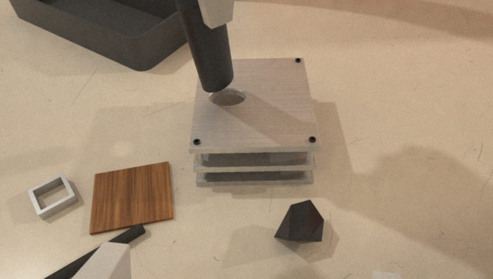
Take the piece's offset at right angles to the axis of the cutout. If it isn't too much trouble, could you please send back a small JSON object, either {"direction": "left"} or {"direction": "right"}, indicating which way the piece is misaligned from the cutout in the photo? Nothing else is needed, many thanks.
{"direction": "left"}
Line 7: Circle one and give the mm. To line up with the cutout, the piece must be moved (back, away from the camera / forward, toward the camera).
Forward, toward the camera, 2.0 mm
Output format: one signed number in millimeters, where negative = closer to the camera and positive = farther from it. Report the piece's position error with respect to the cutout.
2.0
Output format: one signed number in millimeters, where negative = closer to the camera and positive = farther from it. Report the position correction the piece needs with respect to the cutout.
-2.0
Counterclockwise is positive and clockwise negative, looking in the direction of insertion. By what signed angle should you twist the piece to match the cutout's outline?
-35°
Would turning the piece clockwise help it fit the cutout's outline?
Yes.
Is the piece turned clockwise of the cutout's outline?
No.
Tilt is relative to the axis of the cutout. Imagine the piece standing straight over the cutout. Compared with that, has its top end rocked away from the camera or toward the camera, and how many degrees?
Toward the camera, 20 degrees.
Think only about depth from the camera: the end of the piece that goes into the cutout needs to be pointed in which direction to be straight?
Toward the camera
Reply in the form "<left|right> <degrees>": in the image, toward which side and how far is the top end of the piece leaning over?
left 4
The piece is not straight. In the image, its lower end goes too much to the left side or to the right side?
right
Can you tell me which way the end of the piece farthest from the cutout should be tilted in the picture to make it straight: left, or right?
Right
